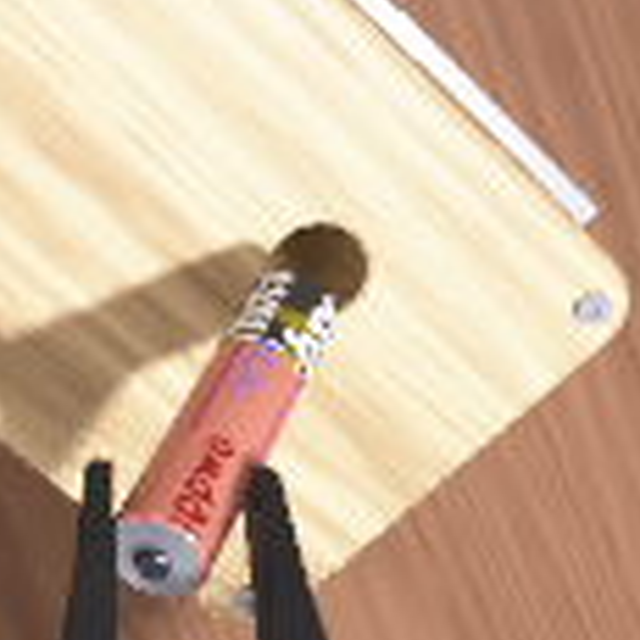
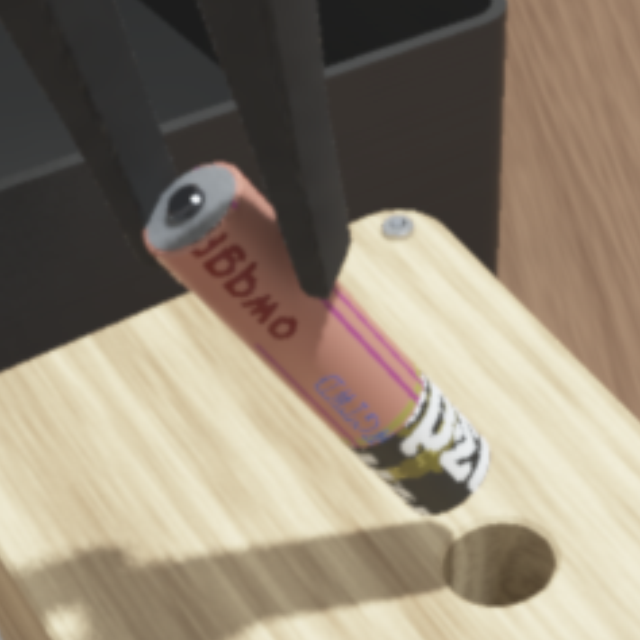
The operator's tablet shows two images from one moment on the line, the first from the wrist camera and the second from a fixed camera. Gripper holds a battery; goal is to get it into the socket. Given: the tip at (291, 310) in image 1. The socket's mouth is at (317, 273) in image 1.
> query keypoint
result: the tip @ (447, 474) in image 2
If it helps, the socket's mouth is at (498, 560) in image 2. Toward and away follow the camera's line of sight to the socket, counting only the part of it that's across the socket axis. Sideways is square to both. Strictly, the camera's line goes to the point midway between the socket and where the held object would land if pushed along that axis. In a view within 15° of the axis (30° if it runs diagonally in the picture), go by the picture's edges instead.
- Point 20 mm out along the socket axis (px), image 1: (343, 338)
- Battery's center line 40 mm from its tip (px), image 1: (169, 532)
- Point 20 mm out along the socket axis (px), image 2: (484, 426)
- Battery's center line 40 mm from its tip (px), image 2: (217, 235)
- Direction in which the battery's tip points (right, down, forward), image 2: [0.46, 0.53, 0.71]
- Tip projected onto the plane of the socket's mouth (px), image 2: (457, 553)
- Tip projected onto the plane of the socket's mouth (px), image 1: (279, 272)
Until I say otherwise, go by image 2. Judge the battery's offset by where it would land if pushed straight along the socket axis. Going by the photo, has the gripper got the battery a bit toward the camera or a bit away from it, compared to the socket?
A bit away from the camera, 2 mm.
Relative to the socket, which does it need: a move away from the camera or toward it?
toward
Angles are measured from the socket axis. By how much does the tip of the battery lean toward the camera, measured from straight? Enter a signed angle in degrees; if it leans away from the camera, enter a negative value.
-4°
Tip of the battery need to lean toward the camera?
Yes
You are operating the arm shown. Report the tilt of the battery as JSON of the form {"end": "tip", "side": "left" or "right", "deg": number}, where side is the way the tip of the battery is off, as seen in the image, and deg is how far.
{"end": "tip", "side": "right", "deg": 26}
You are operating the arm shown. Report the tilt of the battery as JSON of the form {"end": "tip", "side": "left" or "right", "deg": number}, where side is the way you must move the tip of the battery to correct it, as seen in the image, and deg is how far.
{"end": "tip", "side": "left", "deg": 26}
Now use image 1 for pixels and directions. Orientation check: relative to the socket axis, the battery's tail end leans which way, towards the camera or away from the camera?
Away
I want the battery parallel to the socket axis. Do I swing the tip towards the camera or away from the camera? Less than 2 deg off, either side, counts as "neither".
Away
